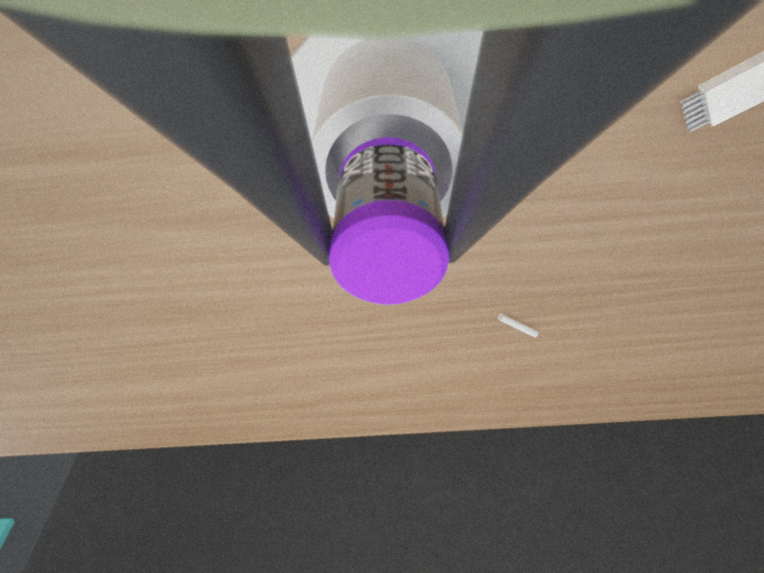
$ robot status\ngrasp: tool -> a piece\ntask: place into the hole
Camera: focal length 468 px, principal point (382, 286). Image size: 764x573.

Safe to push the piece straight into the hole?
Yes. It's lined up and straight, so guide it straight in.
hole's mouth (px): (388, 175)
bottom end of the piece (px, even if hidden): (387, 178)
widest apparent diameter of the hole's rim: 127 px
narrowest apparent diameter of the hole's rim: 111 px
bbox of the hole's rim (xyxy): [325, 114, 452, 225]
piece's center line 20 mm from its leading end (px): (388, 218)
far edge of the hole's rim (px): (389, 225)
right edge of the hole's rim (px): (452, 173)
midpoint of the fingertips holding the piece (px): (388, 252)
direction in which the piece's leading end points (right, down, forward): [0.00, -0.71, 0.70]
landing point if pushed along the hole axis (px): (387, 178)
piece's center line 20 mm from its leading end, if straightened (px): (388, 218)
